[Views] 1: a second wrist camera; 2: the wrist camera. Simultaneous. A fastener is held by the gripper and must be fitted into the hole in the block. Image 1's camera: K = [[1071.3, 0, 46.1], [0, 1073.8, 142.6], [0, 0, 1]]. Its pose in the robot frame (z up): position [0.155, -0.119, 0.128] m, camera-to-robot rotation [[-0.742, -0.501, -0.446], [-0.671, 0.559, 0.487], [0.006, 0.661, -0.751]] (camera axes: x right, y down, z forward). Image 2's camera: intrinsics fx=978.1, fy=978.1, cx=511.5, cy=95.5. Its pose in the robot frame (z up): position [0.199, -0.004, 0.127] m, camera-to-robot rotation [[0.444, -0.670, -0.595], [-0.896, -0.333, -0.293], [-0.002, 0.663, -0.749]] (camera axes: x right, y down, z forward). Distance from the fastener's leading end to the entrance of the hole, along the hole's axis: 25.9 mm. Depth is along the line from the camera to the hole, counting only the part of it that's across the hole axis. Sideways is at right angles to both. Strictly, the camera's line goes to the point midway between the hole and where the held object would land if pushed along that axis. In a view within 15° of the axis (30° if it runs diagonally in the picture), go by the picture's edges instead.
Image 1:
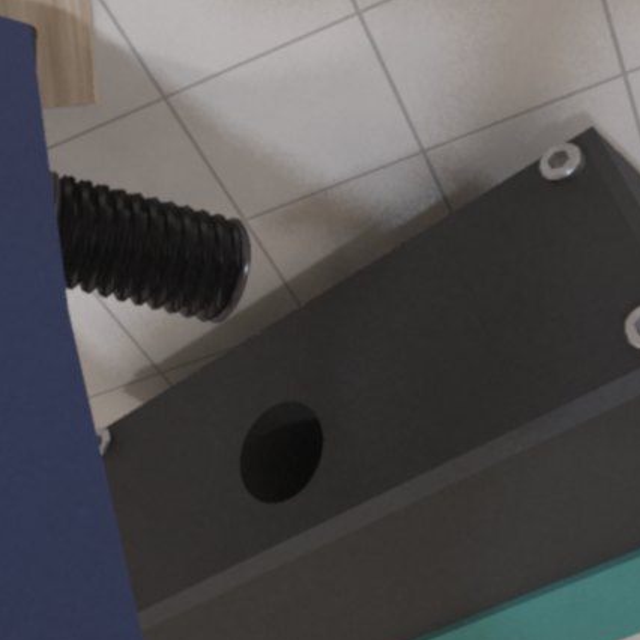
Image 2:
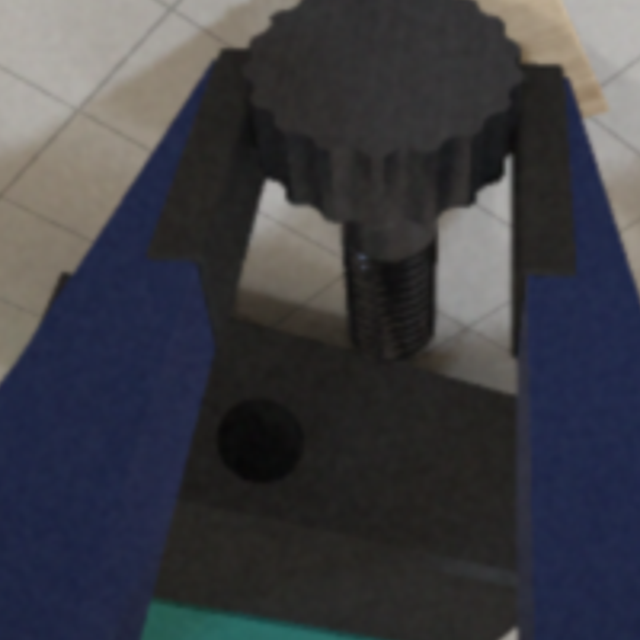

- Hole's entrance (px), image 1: (280, 451)
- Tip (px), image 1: (227, 271)
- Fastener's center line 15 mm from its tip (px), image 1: (132, 247)
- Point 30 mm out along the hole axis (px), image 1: (143, 372)
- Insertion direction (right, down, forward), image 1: [0.74, 0.50, 0.45]
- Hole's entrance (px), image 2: (261, 439)
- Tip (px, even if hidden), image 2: (392, 330)
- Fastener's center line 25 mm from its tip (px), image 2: (389, 239)
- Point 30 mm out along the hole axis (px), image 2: (314, 355)
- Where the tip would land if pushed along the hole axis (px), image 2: (343, 399)
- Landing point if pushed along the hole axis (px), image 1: (337, 345)
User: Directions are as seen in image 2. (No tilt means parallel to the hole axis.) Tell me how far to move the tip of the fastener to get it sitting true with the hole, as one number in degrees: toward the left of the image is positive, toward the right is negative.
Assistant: 21°
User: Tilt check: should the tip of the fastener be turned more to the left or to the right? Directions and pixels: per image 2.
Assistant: left
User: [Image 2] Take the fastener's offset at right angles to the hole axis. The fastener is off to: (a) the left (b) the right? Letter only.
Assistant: b
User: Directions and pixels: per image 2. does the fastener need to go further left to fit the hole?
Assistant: yes
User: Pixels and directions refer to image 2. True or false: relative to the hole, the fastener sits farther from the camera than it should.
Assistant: True
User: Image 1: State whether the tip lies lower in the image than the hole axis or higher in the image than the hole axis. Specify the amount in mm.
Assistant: Higher, 18.5 mm
